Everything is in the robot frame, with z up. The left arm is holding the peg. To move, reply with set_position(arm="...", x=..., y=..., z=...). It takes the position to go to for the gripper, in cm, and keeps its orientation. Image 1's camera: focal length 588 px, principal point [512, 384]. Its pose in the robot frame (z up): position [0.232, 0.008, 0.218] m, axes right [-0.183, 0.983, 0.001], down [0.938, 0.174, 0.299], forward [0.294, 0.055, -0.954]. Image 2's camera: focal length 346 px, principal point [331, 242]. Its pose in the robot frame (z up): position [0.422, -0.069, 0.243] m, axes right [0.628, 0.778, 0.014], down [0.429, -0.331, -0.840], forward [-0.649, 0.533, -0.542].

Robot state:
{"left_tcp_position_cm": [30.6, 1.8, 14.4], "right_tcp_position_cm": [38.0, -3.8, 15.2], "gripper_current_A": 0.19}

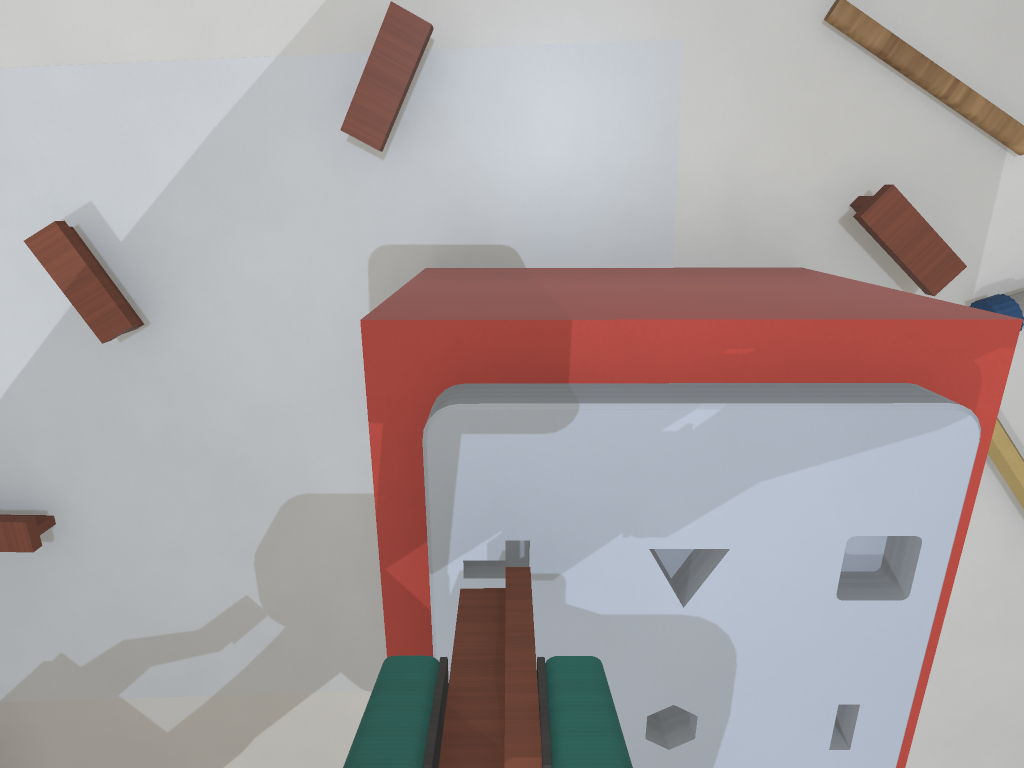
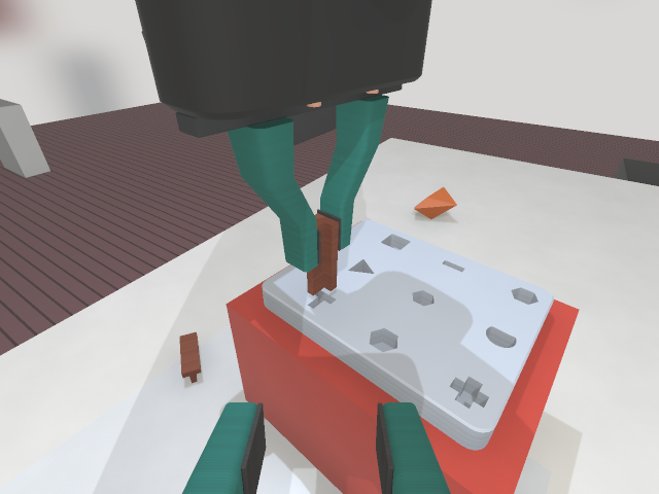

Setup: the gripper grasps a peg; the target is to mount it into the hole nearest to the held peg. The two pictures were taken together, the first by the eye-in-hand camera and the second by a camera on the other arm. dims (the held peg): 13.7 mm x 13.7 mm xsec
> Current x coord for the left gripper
30.6
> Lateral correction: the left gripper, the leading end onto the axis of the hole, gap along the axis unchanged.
set_position(arm="left", x=30.6, y=1.8, z=14.4)
